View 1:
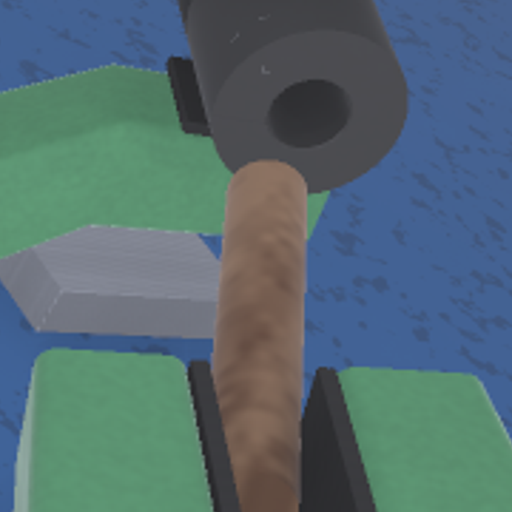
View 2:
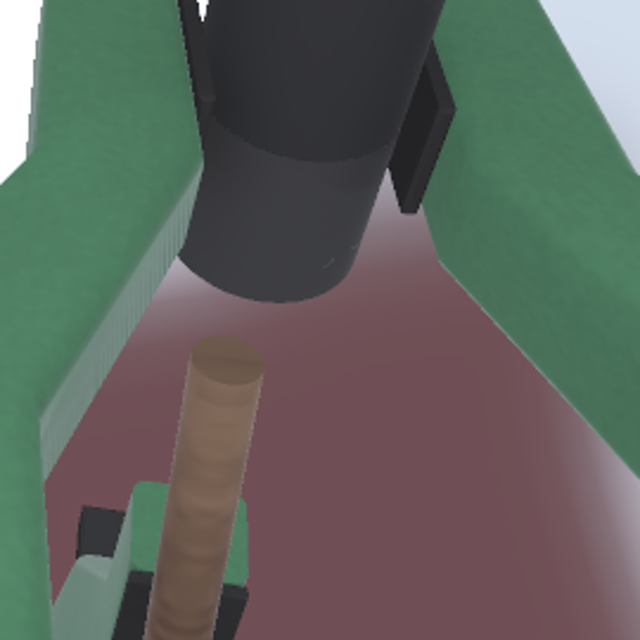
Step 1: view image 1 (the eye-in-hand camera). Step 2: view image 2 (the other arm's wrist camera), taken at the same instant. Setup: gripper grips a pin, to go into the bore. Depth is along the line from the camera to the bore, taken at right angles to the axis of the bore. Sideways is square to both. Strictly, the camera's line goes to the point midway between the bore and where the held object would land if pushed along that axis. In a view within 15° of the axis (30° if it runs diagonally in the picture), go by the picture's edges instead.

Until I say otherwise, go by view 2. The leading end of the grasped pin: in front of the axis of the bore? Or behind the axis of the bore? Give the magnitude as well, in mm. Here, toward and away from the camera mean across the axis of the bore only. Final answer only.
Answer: in front, 4.9 mm

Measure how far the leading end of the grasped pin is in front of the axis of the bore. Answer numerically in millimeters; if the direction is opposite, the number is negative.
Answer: +4.9

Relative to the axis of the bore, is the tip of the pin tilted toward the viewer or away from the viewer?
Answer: away

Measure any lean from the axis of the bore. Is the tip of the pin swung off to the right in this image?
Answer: No.

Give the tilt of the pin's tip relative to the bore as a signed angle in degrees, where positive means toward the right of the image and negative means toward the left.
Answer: -5°
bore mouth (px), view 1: (309, 115)
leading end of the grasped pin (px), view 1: (266, 194)
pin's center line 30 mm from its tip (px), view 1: (252, 443)
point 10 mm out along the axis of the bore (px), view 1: (333, 188)
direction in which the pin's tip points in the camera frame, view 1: [0.21, -0.60, 0.77]
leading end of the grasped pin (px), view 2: (227, 359)
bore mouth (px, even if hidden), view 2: (258, 225)
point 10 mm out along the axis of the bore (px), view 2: (234, 308)
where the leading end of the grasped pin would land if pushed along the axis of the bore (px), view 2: (252, 273)
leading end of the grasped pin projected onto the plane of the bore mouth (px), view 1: (245, 117)
